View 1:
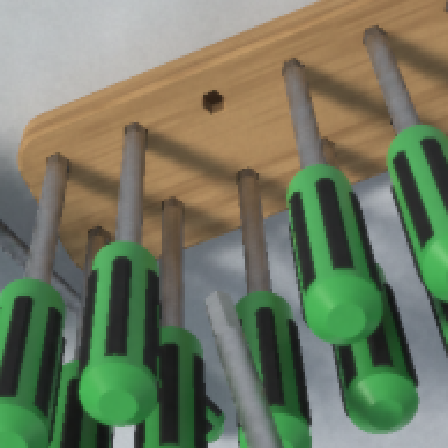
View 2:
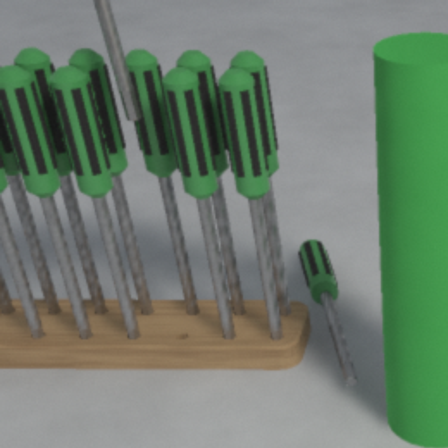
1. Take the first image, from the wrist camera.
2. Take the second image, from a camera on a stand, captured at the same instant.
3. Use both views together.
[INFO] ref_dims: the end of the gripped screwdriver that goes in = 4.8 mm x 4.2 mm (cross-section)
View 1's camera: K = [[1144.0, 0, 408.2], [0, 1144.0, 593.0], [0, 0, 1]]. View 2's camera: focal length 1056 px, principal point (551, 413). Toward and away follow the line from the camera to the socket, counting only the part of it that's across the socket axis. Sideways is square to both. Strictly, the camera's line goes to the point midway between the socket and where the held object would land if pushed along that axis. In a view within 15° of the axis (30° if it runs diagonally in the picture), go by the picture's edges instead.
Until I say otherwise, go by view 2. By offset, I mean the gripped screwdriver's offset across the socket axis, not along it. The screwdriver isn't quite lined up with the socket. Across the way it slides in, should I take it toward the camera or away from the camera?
away
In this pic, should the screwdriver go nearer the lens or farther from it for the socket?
Farther
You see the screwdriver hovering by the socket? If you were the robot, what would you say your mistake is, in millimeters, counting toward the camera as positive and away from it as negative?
+1.7 mm
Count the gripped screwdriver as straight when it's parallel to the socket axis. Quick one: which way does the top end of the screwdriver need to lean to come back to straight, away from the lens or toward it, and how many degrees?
Toward the lens, 10°
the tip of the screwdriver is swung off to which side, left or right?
right
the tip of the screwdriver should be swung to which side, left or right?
left
